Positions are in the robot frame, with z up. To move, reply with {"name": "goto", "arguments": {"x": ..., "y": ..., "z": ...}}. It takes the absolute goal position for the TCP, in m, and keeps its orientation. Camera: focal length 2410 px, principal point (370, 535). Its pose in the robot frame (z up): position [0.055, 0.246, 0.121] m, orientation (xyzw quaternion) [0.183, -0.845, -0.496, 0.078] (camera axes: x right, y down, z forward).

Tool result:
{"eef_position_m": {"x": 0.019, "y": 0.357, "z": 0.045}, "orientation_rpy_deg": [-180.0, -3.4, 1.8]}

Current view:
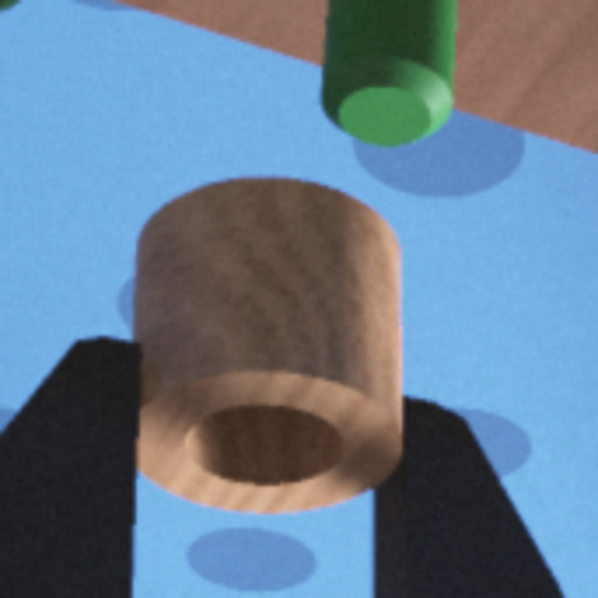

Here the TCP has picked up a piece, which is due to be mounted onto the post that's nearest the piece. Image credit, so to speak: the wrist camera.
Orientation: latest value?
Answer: [-180.0, -3.4, 1.8]

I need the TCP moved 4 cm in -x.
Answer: {"name": "goto", "arguments": {"x": -0.021, "y": 0.357, "z": 0.045}}

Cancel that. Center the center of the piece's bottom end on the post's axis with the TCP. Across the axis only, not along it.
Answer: {"name": "goto", "arguments": {"x": 0.013, "y": 0.354, "z": 0.045}}
